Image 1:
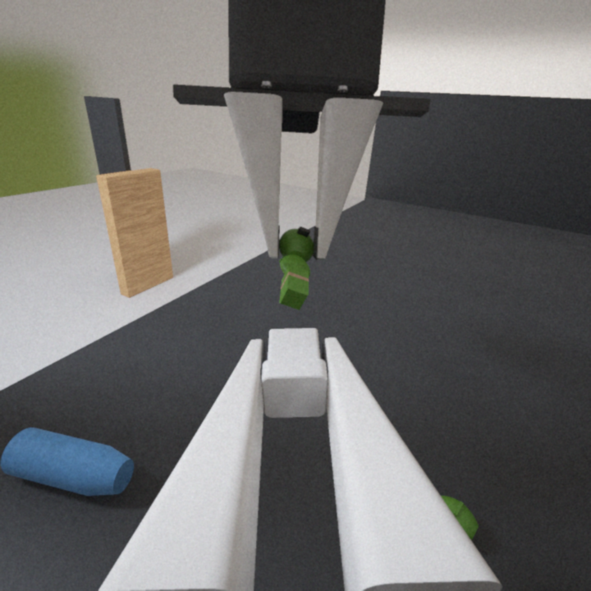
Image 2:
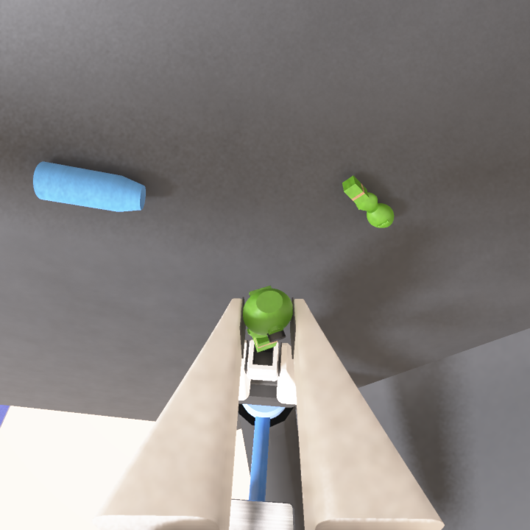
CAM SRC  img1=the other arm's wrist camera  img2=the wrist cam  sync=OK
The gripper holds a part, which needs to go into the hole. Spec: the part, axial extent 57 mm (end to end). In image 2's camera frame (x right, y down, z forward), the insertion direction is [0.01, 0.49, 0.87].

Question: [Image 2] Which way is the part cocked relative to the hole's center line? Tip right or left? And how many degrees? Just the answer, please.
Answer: Left, 3°
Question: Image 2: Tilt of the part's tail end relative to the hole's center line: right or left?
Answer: Right
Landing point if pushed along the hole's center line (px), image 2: (263, 354)
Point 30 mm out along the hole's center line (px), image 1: (292, 297)
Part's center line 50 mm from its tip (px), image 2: (268, 308)
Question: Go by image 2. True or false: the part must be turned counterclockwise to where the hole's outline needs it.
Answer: False
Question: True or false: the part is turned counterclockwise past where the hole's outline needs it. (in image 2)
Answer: True
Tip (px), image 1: (293, 299)
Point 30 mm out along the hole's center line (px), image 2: (262, 340)
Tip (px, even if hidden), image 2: (263, 340)
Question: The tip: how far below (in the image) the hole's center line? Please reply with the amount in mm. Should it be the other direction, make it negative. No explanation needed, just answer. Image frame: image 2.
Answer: -0.4
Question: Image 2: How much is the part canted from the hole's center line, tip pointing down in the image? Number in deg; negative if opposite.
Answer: -3
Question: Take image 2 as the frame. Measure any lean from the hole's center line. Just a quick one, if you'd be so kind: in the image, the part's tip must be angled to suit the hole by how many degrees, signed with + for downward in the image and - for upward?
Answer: +3°
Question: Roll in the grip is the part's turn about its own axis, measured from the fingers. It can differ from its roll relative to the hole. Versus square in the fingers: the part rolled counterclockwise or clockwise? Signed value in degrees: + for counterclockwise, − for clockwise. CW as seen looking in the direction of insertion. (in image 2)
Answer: 20
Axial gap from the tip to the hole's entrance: 29.1 mm
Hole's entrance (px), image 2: (263, 354)
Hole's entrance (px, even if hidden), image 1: (293, 345)
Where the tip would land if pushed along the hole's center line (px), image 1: (294, 346)
